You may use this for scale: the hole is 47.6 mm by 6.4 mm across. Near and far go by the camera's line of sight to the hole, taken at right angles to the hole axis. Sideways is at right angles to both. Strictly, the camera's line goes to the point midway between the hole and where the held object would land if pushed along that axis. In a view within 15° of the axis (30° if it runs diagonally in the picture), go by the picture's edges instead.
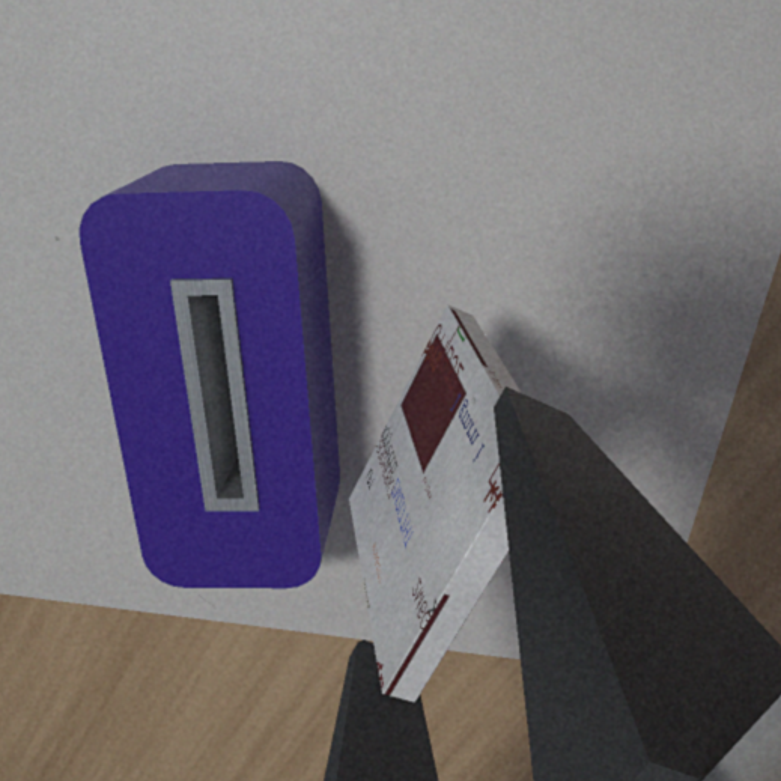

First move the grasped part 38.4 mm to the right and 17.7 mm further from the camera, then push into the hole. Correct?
Not yet. That move goes the wrong way. Tilt the grasped part's tail end 11 deg to the left, pivoting on its leading end. Twist it 27 deg anticlockwise, as seen from its tail end. Shift the grasped part 38.4 mm to the left and 17.7 mm further from the camera. Then push it straight in.
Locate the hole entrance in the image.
(217, 403)
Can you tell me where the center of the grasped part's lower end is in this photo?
(407, 411)
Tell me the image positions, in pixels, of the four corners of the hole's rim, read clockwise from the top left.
(187, 295), (217, 295), (244, 498), (216, 498)
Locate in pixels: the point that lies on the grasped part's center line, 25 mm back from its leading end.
(427, 468)
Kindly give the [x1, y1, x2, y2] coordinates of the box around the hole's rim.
[187, 295, 244, 498]
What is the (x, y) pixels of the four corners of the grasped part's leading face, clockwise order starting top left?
(447, 304), (472, 315), (373, 506), (349, 498)
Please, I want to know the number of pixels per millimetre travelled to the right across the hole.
4.6
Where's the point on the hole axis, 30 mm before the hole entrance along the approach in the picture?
(180, 462)
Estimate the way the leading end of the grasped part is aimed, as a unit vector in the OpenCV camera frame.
[-0.12, -0.52, 0.85]
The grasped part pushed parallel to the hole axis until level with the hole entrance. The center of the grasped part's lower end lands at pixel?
(409, 396)
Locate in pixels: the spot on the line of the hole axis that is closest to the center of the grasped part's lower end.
(207, 418)
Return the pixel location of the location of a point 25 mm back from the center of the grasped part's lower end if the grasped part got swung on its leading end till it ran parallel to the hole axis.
(402, 463)
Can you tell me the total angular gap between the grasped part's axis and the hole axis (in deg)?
11
